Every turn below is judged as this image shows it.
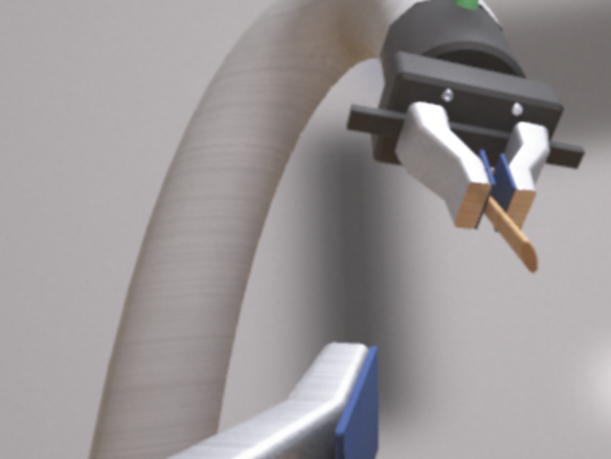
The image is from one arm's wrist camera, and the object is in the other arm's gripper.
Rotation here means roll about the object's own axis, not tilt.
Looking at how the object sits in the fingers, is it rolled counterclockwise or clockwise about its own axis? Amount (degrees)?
counterclockwise, 30°
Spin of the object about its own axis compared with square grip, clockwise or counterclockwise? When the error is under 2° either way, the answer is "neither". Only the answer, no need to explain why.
counterclockwise
